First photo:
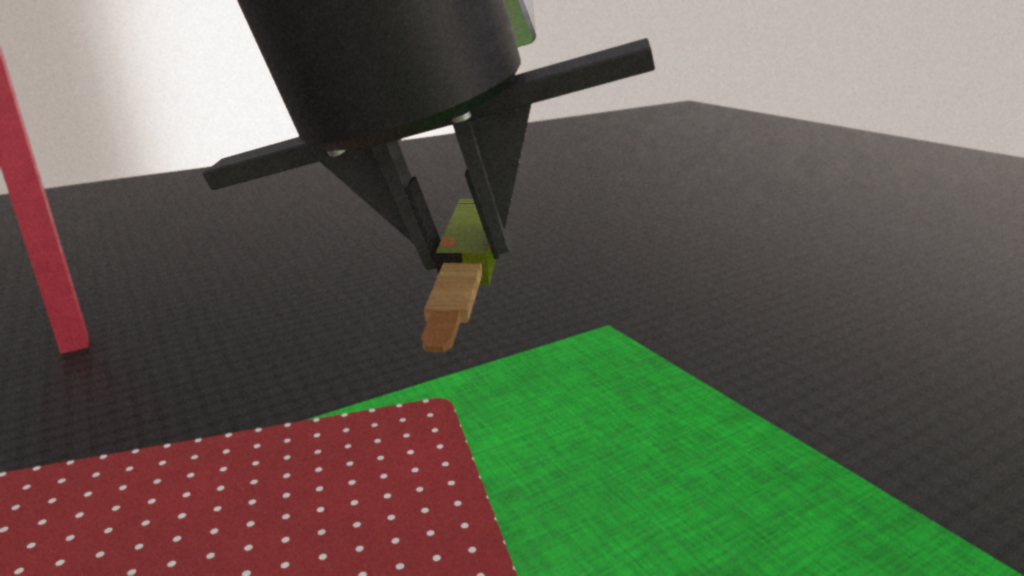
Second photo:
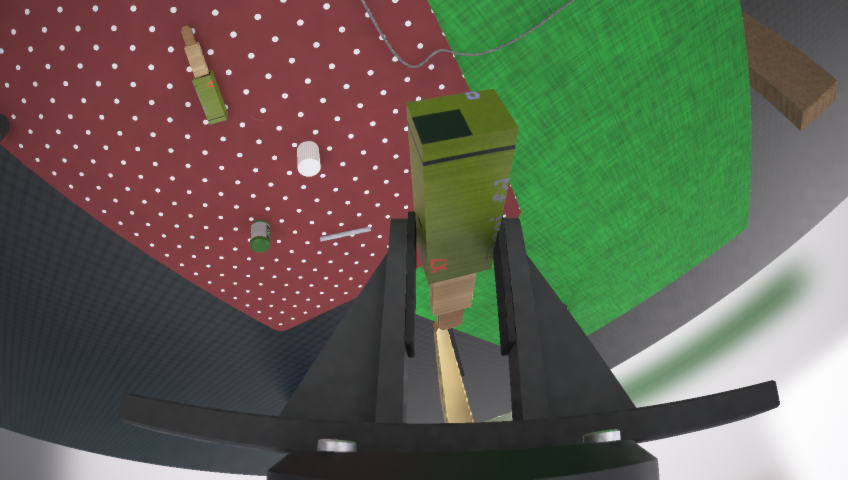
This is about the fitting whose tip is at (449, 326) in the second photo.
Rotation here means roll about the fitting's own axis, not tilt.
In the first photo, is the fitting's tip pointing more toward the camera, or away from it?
Toward
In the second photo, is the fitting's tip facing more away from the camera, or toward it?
Away
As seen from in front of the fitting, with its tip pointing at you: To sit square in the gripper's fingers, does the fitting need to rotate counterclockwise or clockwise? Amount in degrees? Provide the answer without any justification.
14.6 deg counterclockwise
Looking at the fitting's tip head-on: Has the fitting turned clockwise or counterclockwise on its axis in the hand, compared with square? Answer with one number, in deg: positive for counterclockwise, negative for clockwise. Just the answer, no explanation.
-14.6
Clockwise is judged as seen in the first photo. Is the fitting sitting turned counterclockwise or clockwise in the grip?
Clockwise
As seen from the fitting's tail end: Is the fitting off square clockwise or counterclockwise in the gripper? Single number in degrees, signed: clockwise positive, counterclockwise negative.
-14.6
